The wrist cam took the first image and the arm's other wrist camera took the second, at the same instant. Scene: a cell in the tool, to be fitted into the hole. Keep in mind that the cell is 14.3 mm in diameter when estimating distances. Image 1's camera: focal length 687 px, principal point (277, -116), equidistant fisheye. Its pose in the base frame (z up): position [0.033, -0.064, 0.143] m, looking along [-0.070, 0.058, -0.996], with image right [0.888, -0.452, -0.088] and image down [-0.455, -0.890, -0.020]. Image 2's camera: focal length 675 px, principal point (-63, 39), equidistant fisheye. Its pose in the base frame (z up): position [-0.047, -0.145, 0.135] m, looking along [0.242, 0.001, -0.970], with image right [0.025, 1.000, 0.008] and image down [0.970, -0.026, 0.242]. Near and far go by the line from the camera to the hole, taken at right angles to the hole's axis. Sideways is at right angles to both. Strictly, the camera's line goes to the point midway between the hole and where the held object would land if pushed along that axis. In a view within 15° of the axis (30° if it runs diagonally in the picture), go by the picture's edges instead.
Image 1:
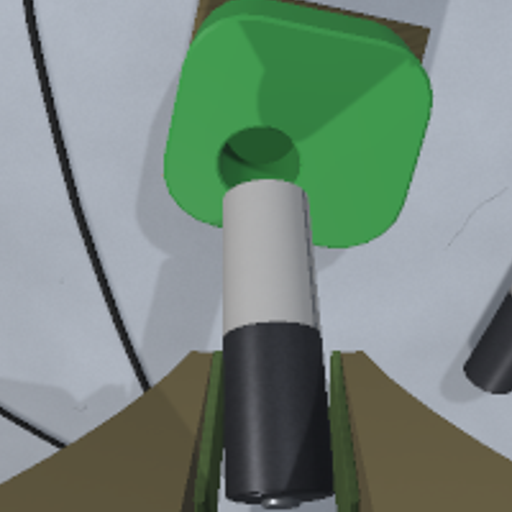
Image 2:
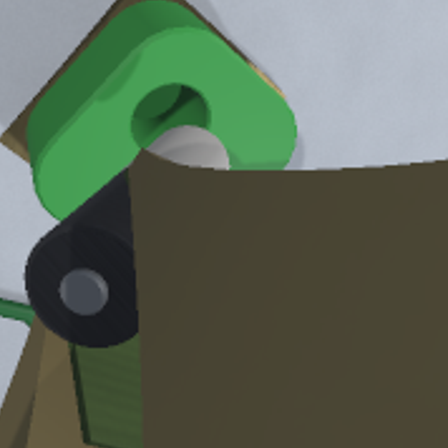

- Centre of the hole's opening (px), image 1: (259, 165)
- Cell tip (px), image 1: (265, 200)
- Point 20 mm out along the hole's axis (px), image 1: (256, 214)
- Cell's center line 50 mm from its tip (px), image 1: (281, 499)
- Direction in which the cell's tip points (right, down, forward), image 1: [-0.05, -0.53, 0.85]
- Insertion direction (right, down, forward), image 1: [0.00, 0.00, 1.00]
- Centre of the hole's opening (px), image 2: (170, 123)
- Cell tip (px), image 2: (188, 166)
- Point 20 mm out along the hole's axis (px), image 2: (202, 175)
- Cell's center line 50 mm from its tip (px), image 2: (86, 289)
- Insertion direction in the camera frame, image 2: [0.05, -0.31, 0.95]
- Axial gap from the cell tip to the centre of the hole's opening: 14.8 mm
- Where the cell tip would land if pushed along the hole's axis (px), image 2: (166, 128)
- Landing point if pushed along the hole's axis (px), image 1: (266, 166)
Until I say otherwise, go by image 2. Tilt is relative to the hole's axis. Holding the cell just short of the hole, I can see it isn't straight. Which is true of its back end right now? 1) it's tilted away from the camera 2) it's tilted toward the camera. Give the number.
2
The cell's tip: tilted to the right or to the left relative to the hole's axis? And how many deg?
Right, 17.3 deg
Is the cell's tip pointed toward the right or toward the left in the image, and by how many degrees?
Toward the right, 17.3°
